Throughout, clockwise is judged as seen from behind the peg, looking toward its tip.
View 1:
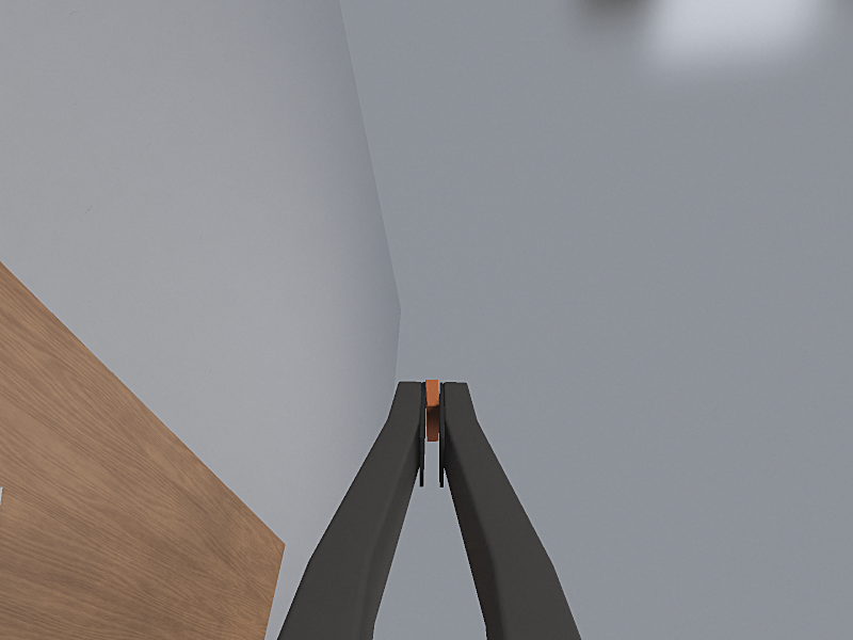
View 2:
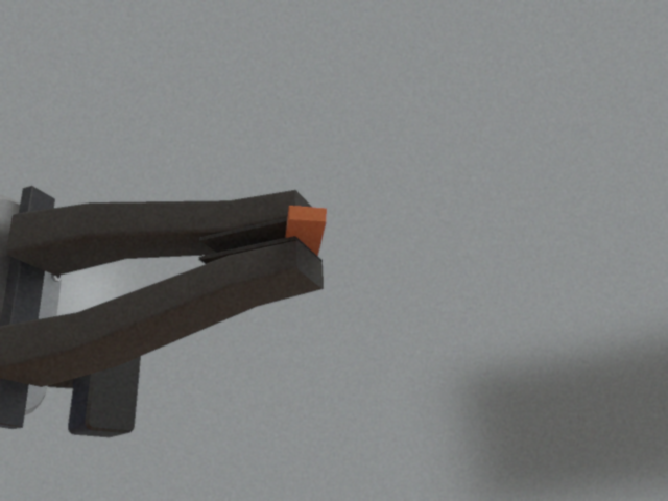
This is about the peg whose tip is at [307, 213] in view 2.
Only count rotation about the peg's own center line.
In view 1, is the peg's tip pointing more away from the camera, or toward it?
Away
